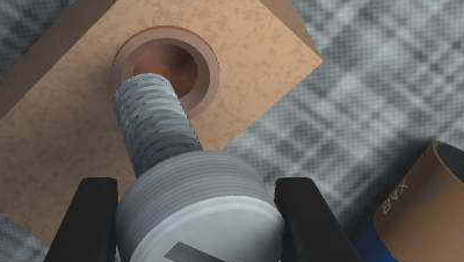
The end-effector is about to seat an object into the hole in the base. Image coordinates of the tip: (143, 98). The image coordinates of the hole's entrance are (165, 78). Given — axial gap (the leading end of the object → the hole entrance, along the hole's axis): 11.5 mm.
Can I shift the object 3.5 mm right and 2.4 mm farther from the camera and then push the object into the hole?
No. Swing the object's tail end 16° left and 7° closer to the camera, pivoting on its tip. Then make that move, and push it straight in.
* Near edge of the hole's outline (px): (167, 48)
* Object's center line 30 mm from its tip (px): (206, 253)
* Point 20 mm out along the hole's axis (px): (165, 143)
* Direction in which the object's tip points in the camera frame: [-0.28, -0.47, 0.84]
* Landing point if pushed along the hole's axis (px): (145, 65)
